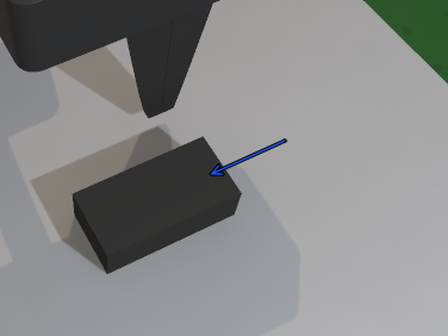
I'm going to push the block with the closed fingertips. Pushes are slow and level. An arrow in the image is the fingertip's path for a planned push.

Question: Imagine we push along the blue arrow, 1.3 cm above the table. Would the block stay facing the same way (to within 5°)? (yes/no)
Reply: yes
